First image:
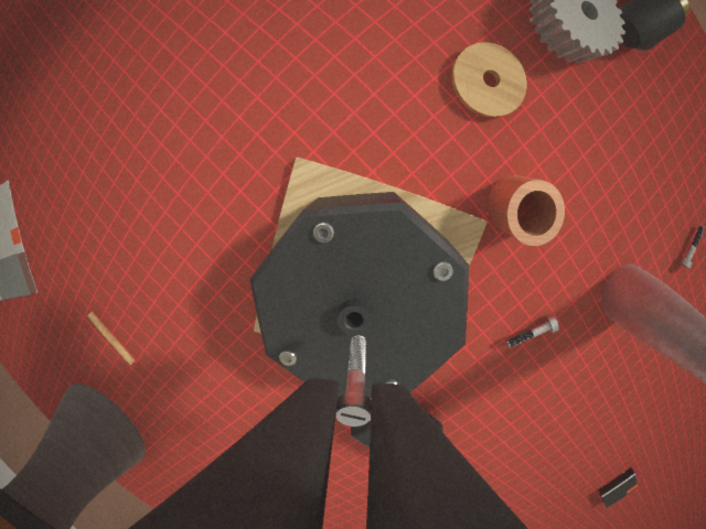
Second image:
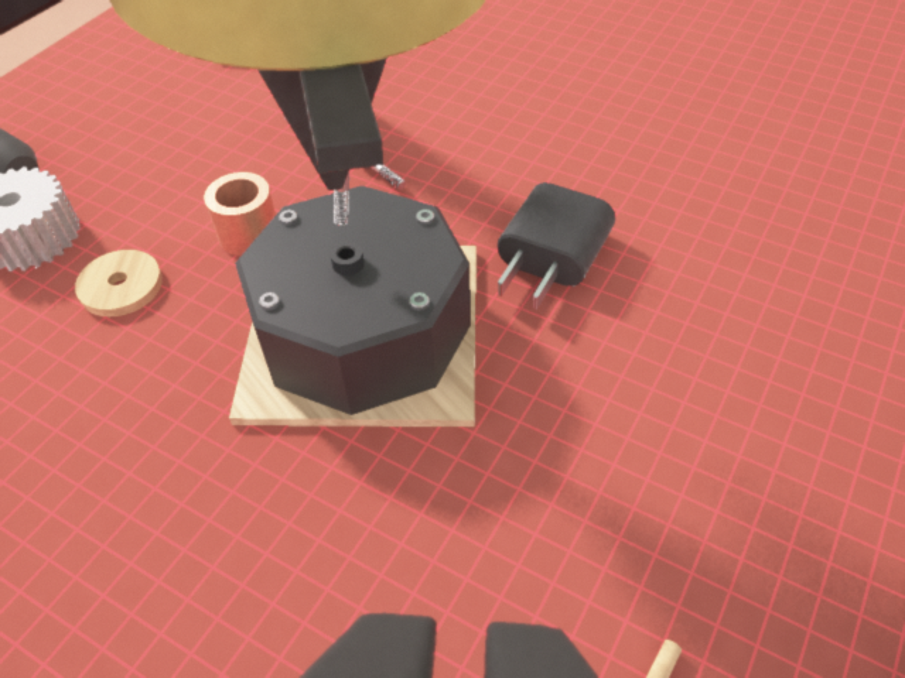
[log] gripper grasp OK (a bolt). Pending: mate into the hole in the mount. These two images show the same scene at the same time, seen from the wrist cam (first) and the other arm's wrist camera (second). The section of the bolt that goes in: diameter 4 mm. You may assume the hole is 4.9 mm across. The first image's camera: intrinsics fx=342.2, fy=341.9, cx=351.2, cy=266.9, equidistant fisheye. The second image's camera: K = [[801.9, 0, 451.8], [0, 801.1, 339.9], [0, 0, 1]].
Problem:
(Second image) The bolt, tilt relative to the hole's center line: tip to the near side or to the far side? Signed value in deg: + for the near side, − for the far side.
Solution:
0.2
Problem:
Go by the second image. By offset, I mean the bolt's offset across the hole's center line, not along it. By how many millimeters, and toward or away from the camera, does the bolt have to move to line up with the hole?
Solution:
1.6 mm toward the camera.
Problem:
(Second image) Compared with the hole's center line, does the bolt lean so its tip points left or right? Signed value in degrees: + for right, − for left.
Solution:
-9.4
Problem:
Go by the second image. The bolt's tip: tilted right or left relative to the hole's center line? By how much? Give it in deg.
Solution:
9.4° left
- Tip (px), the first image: (358, 340)
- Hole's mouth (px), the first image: (354, 321)
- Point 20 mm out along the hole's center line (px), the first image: (350, 361)
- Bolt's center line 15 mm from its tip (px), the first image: (355, 384)
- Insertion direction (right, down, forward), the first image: [0.05, -0.32, 0.95]
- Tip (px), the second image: (340, 221)
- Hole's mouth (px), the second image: (346, 252)
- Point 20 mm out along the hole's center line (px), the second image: (336, 199)
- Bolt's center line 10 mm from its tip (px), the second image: (341, 193)
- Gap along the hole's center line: 10.5 mm
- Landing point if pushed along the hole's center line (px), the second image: (345, 248)
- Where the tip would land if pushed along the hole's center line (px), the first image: (360, 321)
